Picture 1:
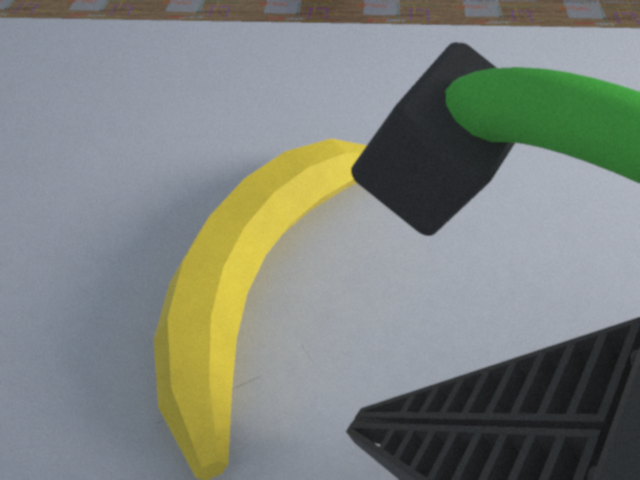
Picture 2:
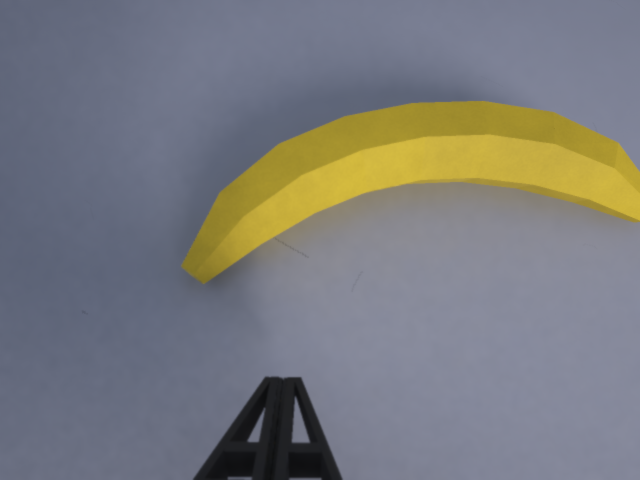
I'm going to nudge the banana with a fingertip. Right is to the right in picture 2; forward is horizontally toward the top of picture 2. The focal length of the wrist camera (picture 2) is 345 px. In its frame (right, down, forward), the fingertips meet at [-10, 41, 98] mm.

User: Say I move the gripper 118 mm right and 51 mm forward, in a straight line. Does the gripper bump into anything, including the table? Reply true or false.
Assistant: false

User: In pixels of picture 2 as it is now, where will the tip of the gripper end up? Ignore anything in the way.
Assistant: [628, 224]

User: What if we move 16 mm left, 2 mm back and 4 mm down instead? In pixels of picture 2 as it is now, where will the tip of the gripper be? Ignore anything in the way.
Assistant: [230, 391]

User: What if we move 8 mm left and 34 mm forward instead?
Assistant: [262, 272]
